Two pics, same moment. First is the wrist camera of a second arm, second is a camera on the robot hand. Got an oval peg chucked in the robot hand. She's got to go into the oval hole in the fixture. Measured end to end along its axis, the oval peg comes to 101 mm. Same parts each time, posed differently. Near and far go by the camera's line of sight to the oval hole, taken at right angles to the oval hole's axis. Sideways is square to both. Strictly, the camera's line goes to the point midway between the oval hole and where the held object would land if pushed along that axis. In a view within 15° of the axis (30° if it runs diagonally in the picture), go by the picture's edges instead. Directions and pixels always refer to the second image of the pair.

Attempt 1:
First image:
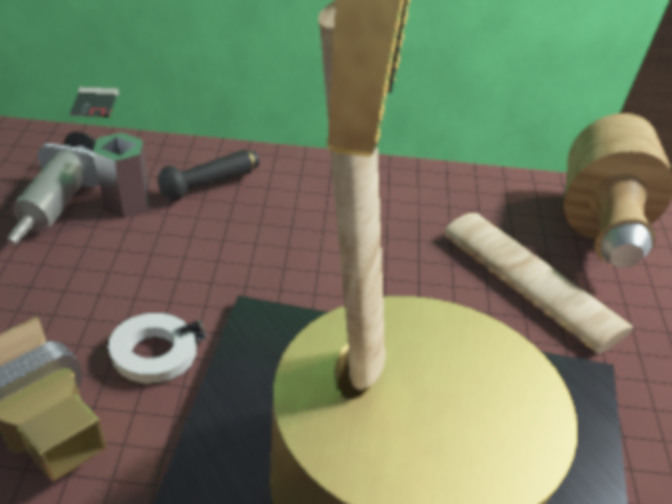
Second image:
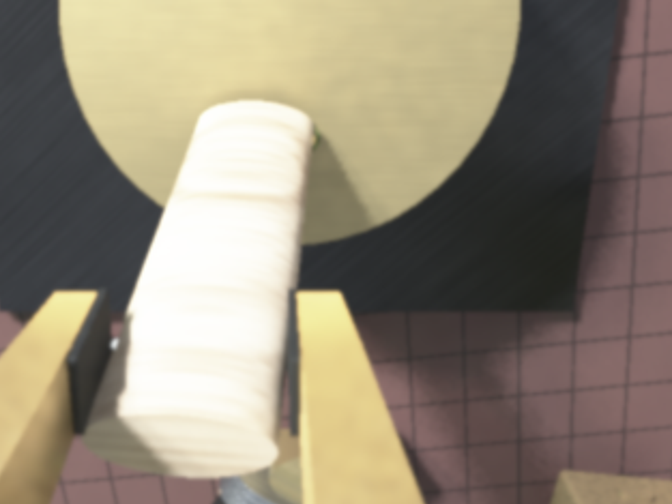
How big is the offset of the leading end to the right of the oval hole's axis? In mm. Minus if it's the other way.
0
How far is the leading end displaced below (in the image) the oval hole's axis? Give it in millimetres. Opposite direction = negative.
-3
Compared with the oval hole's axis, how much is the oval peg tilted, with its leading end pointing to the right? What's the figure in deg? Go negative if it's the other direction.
5
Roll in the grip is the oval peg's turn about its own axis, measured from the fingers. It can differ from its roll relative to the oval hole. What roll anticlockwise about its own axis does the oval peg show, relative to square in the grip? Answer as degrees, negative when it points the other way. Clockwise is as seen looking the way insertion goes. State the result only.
-1
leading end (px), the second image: (256, 125)

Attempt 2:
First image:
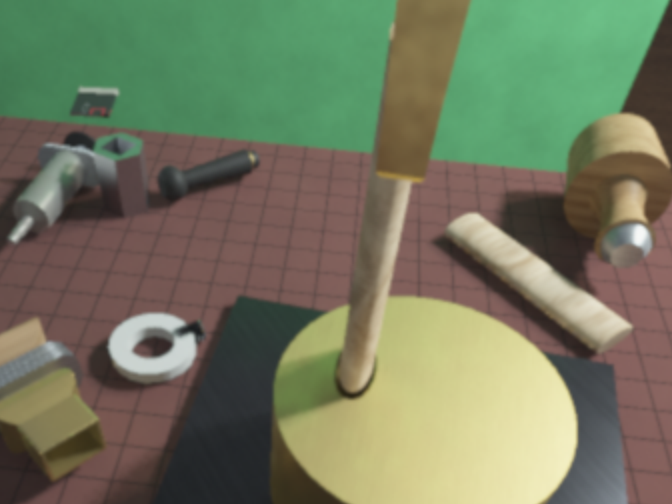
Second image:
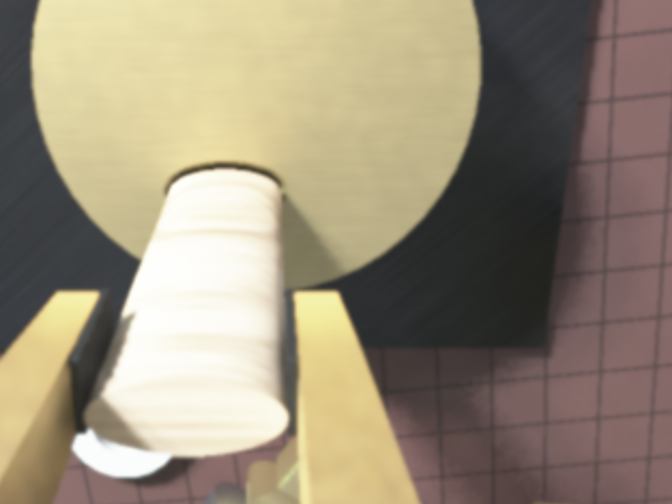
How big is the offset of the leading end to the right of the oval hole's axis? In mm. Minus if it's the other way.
0
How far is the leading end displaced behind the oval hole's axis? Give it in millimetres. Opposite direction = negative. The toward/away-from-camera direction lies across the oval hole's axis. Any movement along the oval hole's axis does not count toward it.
0
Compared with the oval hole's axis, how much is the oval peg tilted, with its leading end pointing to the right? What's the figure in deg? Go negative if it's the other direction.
0
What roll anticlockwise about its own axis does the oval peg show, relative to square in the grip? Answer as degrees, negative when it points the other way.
0
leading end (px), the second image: (225, 193)

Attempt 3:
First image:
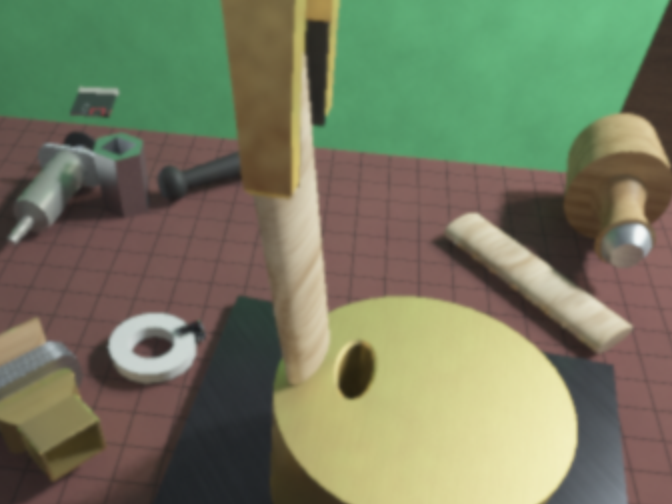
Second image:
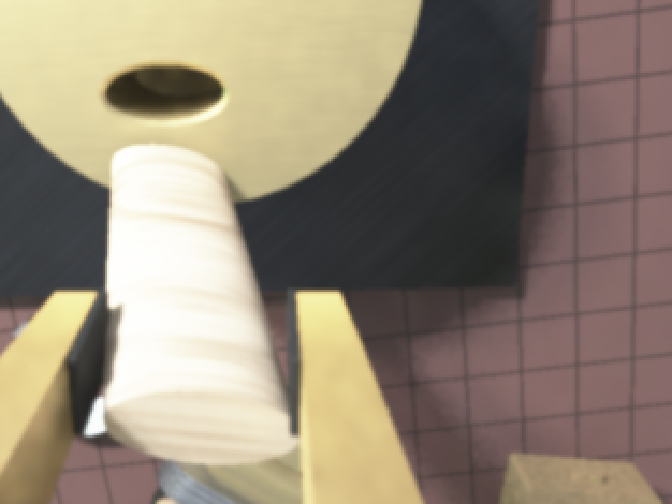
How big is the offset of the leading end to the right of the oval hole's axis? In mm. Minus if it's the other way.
1
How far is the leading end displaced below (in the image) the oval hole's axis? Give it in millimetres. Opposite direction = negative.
16
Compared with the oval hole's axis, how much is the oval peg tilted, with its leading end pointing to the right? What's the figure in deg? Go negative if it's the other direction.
-8
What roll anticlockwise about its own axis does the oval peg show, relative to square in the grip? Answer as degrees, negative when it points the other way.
-13
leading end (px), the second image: (169, 169)

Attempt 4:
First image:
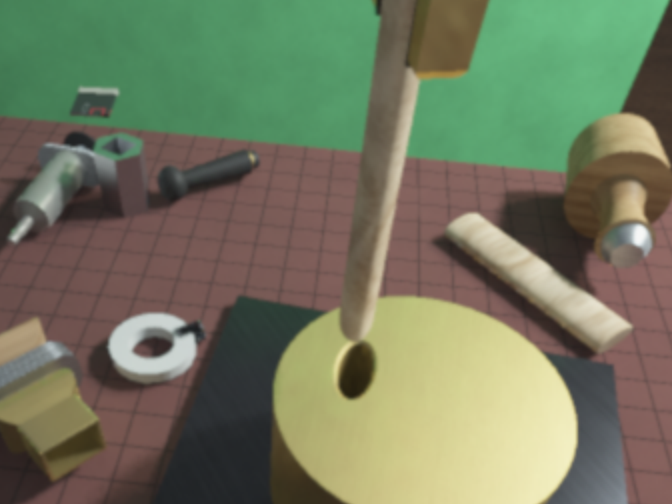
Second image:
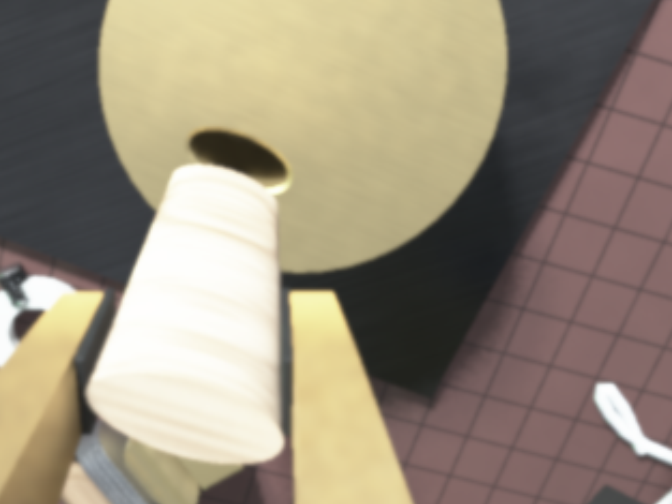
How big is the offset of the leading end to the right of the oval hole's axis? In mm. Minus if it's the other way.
-2
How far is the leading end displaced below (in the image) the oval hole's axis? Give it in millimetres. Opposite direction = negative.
2
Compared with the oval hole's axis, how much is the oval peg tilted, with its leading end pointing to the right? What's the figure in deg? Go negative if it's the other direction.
0
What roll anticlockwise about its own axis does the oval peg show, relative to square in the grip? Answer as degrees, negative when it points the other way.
-19
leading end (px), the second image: (225, 193)

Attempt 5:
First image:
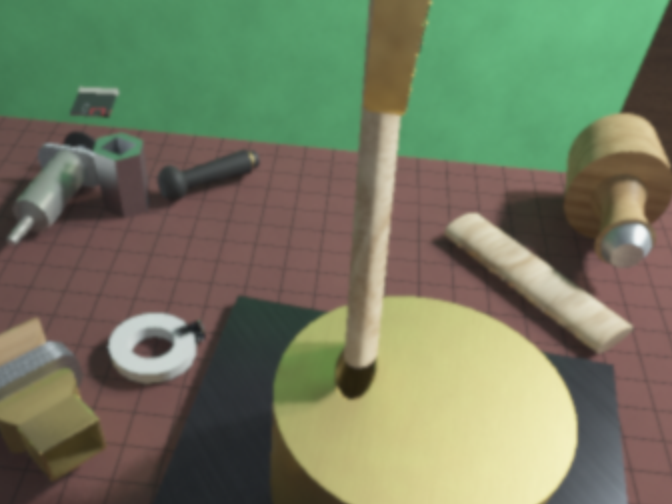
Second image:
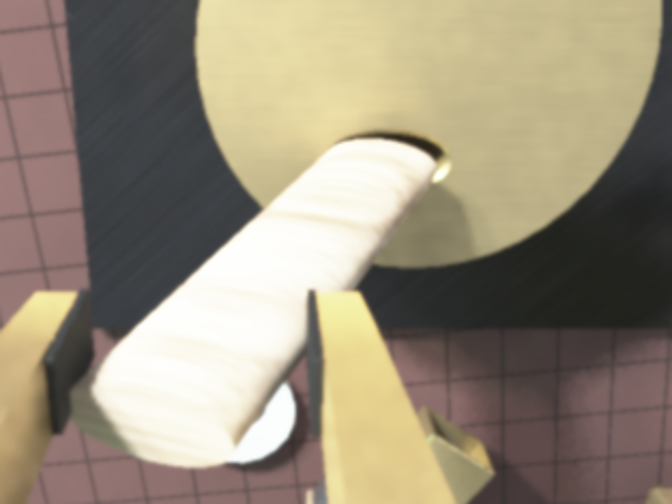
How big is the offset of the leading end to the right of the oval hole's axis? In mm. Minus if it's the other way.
-2
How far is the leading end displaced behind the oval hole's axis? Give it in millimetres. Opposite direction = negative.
-1
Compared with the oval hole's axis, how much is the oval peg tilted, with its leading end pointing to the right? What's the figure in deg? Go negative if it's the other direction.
23
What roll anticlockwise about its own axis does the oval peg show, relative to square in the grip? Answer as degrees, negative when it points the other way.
1
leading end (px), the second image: (380, 164)
